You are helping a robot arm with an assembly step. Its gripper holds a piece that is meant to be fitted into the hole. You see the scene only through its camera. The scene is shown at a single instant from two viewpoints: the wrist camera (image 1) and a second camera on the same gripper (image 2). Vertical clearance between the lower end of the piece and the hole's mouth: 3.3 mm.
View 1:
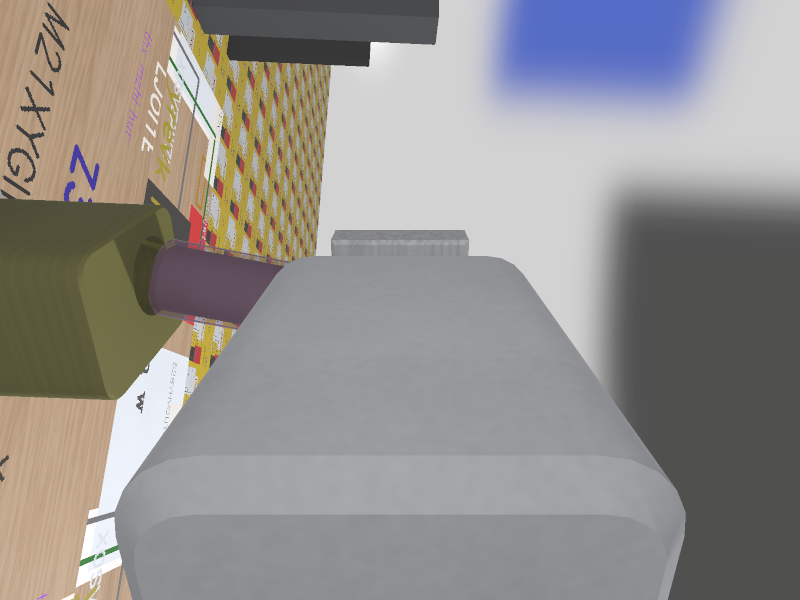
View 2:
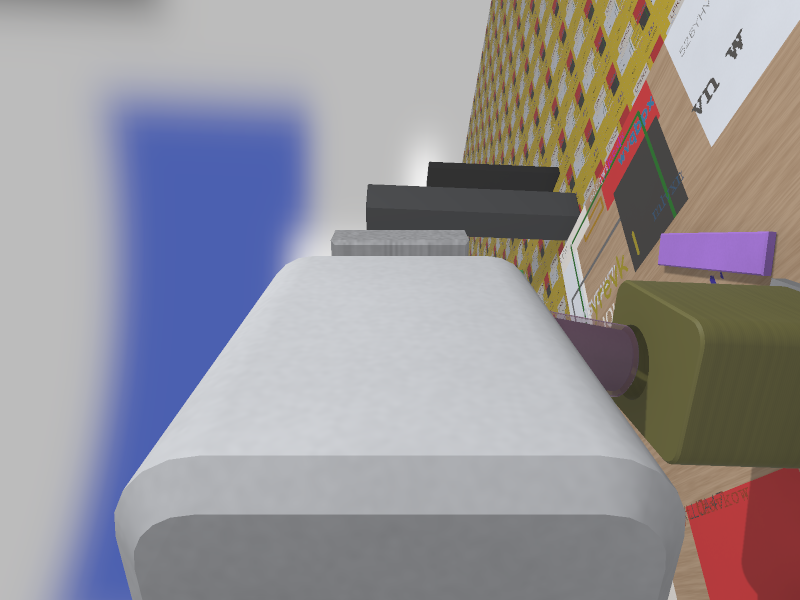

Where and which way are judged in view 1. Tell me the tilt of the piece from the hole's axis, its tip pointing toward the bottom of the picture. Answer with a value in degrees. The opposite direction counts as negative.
-9

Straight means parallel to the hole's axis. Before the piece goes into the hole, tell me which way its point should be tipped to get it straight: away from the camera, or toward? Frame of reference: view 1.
Away
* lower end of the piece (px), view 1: (164, 276)
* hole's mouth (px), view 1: (153, 275)
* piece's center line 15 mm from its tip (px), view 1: (214, 286)
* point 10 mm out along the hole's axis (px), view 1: (187, 277)
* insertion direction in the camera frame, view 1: [-1.00, -0.04, -0.01]
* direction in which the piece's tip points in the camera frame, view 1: [-0.98, -0.19, -0.06]
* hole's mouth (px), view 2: (630, 362)
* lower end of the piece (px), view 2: (620, 361)
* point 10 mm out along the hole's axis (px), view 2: (599, 360)
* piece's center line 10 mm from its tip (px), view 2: (590, 355)
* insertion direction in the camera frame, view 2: [1.00, 0.04, 0.02]
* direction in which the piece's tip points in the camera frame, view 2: [0.98, 0.18, 0.08]
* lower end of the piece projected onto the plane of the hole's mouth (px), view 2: (630, 361)
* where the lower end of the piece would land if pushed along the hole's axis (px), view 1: (153, 276)

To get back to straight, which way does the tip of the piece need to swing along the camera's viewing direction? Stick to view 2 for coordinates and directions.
Toward the camera

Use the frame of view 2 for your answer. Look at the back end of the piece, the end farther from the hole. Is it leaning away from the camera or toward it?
Toward it
